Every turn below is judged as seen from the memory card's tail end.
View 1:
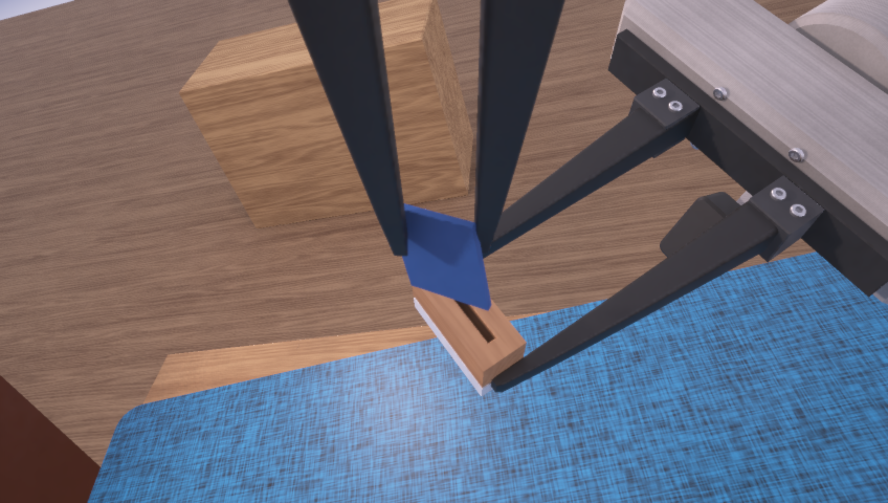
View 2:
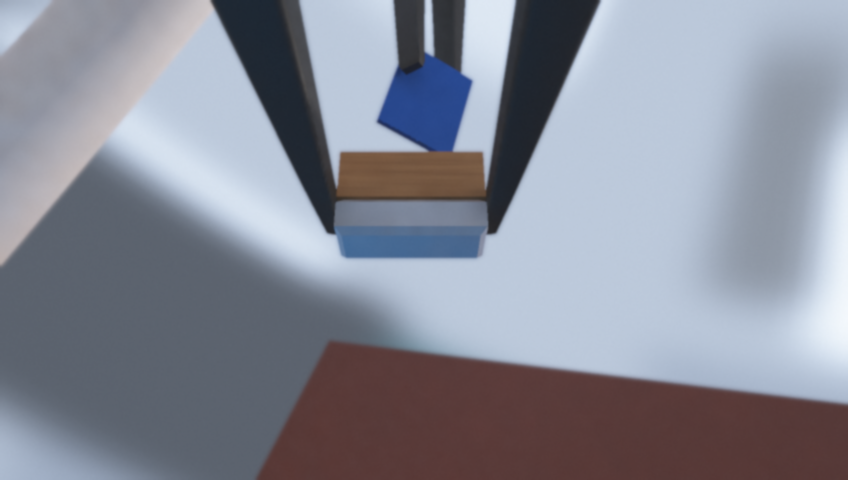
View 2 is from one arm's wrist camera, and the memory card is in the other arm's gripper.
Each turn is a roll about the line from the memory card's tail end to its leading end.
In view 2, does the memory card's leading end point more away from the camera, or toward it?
toward
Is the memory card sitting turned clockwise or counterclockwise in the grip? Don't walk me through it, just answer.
clockwise
